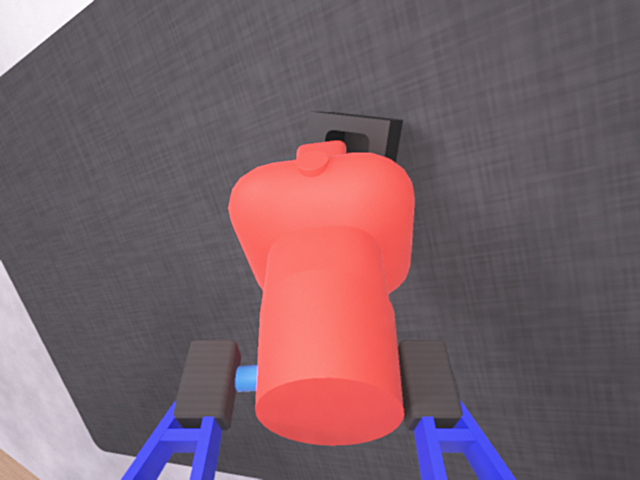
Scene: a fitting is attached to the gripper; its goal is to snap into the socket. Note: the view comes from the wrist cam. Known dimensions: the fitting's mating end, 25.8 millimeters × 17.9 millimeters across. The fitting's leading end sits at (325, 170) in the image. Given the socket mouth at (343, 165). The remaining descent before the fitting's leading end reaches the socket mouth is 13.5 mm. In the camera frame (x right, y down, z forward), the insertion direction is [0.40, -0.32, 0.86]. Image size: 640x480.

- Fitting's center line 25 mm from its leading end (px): (325, 213)
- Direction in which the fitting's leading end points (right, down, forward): [0.00, -0.73, 0.68]
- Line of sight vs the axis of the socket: 21°
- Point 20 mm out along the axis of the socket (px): (325, 172)
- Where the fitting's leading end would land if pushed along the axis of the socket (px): (337, 166)
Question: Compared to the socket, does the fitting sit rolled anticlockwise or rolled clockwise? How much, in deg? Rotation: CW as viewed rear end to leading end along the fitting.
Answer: 8° anticlockwise
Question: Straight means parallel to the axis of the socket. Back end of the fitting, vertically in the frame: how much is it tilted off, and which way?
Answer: 33°, down
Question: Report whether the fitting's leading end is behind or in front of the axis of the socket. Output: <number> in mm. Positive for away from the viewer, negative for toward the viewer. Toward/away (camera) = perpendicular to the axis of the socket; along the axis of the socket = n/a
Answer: +3
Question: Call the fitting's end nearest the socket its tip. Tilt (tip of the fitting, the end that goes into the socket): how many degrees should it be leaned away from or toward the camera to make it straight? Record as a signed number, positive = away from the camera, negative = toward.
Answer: -12°
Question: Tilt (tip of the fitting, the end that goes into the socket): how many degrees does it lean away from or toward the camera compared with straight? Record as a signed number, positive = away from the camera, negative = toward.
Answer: 12°
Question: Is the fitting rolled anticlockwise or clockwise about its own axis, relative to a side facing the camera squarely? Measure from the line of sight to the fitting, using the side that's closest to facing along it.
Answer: Anticlockwise
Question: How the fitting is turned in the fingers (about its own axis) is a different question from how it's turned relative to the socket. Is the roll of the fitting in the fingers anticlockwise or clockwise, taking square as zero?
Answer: Anticlockwise
